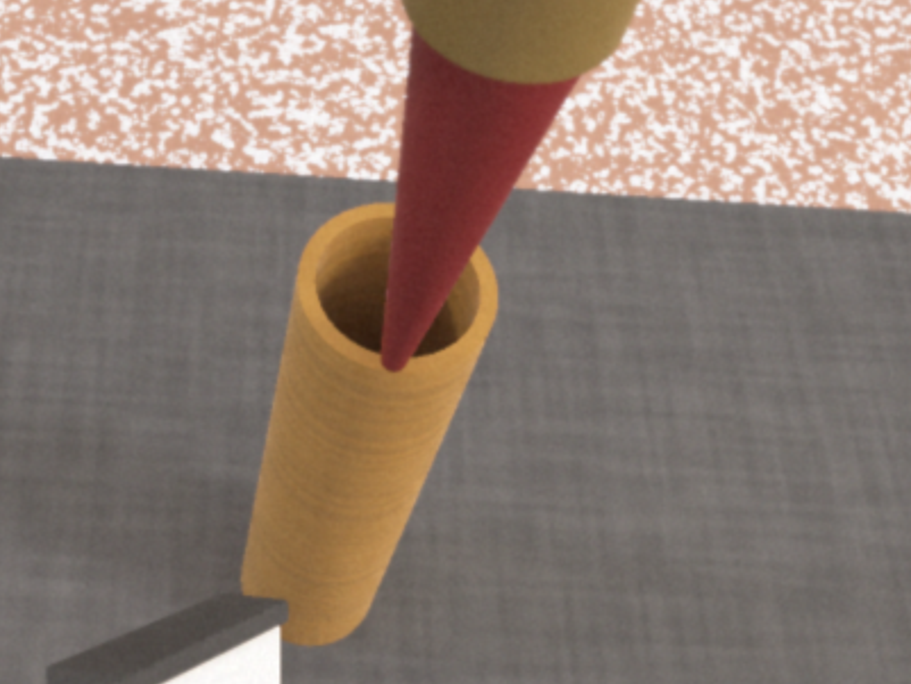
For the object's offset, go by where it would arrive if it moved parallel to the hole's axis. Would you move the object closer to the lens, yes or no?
No

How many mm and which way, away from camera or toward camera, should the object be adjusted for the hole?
8 mm away from the camera.

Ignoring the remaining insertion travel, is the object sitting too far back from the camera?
No.
